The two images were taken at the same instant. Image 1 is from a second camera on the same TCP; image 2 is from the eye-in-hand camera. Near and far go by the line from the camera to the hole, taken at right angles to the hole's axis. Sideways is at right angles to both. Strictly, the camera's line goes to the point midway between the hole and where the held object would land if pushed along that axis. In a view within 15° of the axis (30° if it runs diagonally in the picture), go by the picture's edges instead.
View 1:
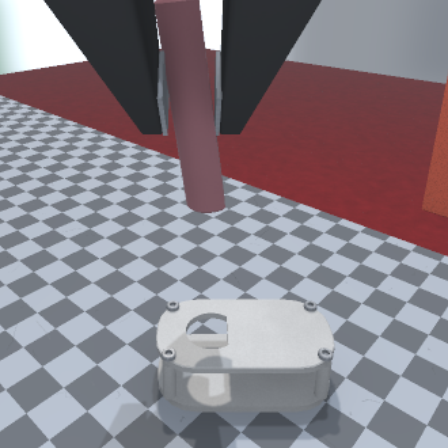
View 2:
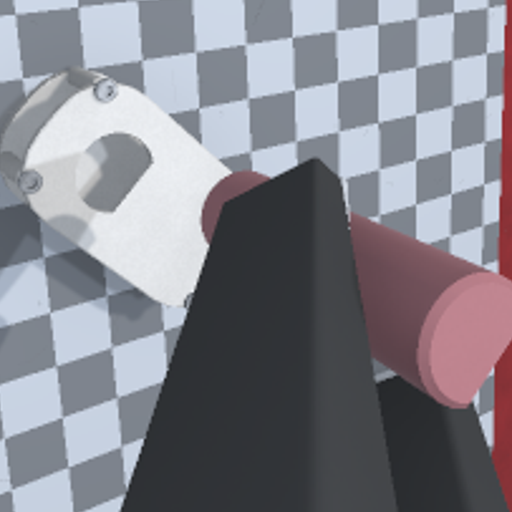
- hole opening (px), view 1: [211, 330]
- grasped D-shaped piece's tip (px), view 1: [211, 202]
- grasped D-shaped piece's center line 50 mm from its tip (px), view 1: [191, 64]
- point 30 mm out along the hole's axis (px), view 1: [212, 265]
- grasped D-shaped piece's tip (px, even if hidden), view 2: [240, 214]
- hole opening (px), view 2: [115, 173]
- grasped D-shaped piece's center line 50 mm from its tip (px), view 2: [385, 292]
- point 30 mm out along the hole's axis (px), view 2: [170, 209]
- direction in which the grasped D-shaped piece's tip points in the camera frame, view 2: [-0.47, -0.13, 0.87]
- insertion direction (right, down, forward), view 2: [-0.55, -0.20, 0.81]
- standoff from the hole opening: 0.052 m
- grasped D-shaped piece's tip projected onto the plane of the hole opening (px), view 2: [131, 150]
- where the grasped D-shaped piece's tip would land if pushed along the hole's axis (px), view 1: [210, 318]
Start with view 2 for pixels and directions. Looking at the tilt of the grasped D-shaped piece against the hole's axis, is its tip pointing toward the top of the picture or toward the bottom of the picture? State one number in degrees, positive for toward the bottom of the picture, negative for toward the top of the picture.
1
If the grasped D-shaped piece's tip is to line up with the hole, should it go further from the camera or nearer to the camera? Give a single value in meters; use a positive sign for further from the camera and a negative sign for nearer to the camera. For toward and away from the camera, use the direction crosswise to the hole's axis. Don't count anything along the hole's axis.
0.000
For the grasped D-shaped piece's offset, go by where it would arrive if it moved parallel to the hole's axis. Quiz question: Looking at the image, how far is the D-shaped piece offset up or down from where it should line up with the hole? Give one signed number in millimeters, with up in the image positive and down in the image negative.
+7 mm
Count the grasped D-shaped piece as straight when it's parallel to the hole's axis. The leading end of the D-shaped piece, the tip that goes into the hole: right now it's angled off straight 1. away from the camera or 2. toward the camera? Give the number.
1
